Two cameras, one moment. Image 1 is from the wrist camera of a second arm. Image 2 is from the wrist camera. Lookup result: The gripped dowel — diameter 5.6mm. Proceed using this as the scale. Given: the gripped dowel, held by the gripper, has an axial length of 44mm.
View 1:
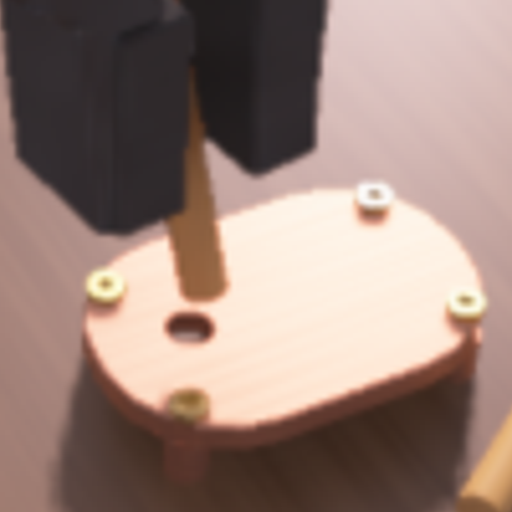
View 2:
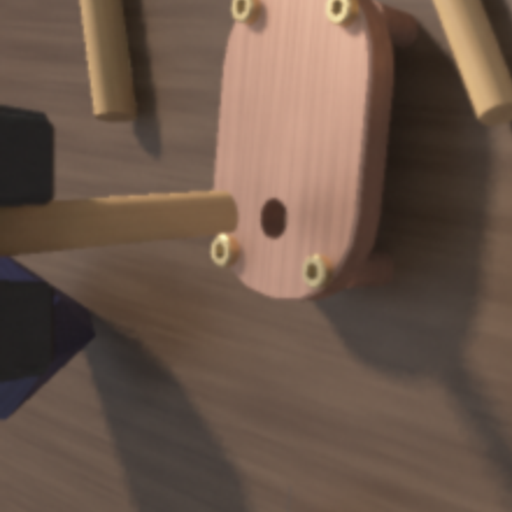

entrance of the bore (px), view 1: [190, 327]
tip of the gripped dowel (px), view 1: [203, 287]
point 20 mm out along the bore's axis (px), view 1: [198, 191]
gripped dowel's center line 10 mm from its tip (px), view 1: [190, 217]
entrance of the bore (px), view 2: [273, 218]
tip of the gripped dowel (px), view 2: [227, 211]
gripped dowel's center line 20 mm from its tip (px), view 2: [13, 229]
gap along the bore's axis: 7 mm
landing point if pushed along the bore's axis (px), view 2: [279, 213]
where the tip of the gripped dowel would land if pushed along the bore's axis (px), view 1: [200, 331]
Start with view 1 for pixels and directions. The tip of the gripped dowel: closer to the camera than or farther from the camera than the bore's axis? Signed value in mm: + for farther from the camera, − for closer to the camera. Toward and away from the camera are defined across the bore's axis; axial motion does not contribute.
0
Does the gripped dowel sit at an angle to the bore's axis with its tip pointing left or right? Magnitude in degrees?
right, 11 degrees
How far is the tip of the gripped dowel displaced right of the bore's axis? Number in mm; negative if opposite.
1
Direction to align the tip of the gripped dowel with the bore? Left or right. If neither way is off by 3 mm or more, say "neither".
neither
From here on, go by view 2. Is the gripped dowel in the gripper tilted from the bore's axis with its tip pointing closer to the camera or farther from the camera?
closer
